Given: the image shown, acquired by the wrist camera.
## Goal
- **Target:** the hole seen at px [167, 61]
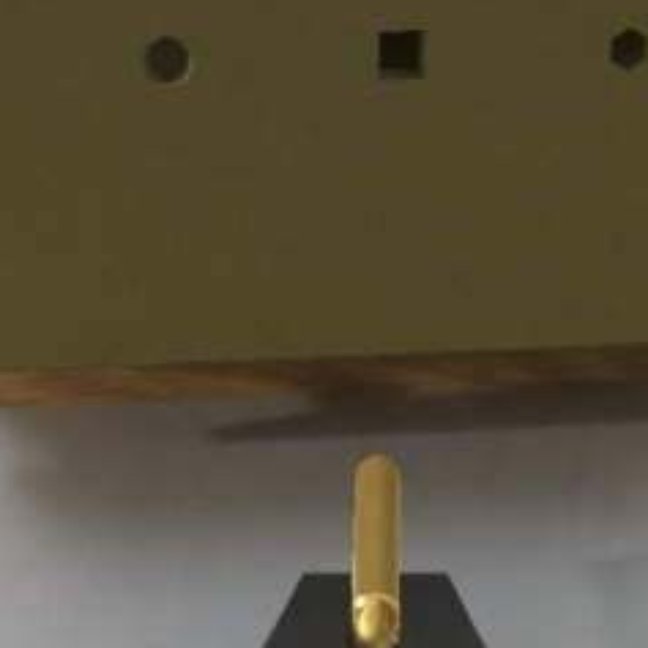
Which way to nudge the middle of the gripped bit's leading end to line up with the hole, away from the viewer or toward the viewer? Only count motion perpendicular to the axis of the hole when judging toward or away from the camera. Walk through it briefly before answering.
Leading end at (378, 474), hole at (167, 61)
Gap along the axis ≈ 31.7 mm
Pushed straight in, it lands at (334, 348)
Its miss has a component of 321.7 px away from the viewer
Scale that way ≈ 10.88 px/mm
Offset = 321.7 / 10.88 = 29.6 mm
So: toward

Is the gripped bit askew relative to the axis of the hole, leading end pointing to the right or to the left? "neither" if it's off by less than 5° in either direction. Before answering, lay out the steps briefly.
Leading end at (378, 474)
20 mm back along its center line: (377, 579)
If it were straight, that would be at (414, 579)
The difference has a component of 35.7 px to the left
At about 13.96 px/mm, that's 35.7 / 13.96 = 2.6 mm
Its back end leans asin(2.6 / 20) = 7° that way, so its leading end points to the right
So: right

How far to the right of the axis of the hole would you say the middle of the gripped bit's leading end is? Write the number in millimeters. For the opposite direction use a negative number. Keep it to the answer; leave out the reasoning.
+7.4

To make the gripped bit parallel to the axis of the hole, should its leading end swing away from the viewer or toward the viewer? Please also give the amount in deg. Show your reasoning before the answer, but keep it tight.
Leading end at (378, 474)
20 mm back along its center line: (377, 579)
If it were straight, that would be at (414, 579)
The difference has a component of 8.8 px toward the viewer
At about 12.52 px/mm, that's 8.8 / 12.52 = 0.7 mm
Its back end leans asin(0.7 / 20) = 2° that way, so its leading end points away from the viewer
So: 2° toward
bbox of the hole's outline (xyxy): [146, 39, 189, 83]
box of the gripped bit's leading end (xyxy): [356, 454, 399, 494]
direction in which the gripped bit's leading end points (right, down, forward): [0.00, -0.46, 0.89]
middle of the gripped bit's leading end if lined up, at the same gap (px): (183, 143)
